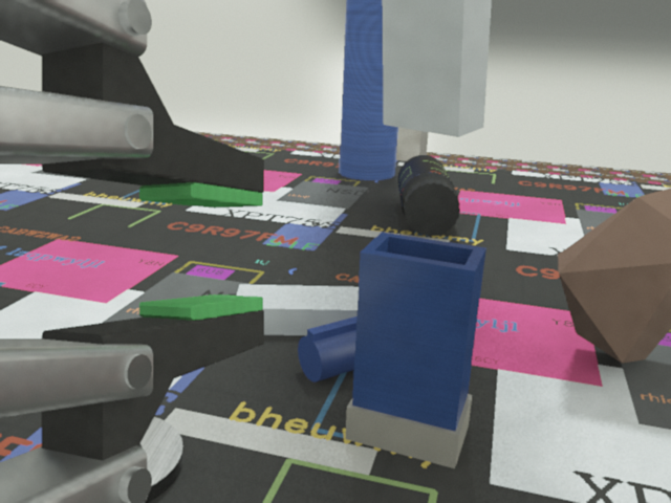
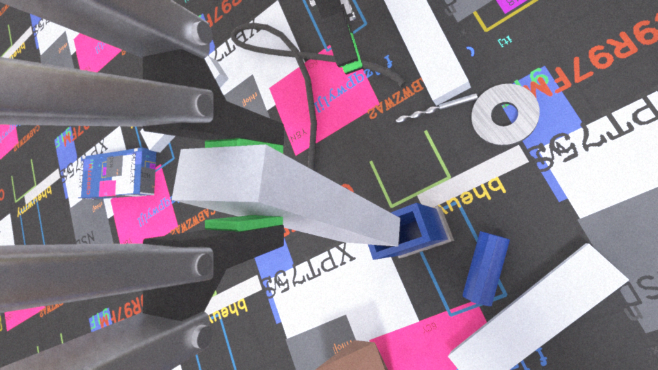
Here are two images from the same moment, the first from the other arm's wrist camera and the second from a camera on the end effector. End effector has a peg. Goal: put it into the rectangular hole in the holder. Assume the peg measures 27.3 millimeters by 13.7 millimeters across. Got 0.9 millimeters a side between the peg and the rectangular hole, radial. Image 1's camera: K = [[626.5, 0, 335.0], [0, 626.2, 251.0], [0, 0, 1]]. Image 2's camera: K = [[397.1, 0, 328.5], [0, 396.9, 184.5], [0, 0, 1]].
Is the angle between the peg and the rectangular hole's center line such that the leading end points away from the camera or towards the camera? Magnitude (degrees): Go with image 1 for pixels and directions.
5° away

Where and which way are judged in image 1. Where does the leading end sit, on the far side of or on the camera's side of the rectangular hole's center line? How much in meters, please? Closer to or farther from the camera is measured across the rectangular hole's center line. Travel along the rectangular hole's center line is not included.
0.000 m

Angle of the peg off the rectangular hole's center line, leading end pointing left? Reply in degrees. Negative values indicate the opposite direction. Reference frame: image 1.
-4

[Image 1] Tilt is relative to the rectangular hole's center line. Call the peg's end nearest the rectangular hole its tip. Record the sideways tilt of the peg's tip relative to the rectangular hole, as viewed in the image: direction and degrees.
Right, 4°

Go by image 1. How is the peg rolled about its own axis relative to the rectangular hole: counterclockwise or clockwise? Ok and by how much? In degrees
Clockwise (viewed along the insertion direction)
22° clockwise
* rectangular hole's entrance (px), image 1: (424, 250)
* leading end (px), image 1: (432, 126)
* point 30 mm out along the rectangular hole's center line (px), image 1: (432, 159)
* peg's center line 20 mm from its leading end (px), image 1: (434, 57)
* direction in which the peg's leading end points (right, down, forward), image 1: [0.04, 0.91, 0.42]
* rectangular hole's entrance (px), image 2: (394, 231)
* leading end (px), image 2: (372, 230)
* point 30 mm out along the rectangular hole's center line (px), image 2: (377, 231)
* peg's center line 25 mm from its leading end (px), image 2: (353, 223)
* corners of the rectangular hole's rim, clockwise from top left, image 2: (368, 227), (412, 210), (422, 236), (376, 252)
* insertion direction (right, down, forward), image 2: [0.44, 0.11, 0.89]
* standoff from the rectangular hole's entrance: 0.040 m
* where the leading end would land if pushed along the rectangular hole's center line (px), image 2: (395, 231)
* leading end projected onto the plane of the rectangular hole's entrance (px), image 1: (421, 249)

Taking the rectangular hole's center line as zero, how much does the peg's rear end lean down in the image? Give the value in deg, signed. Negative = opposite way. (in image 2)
-6
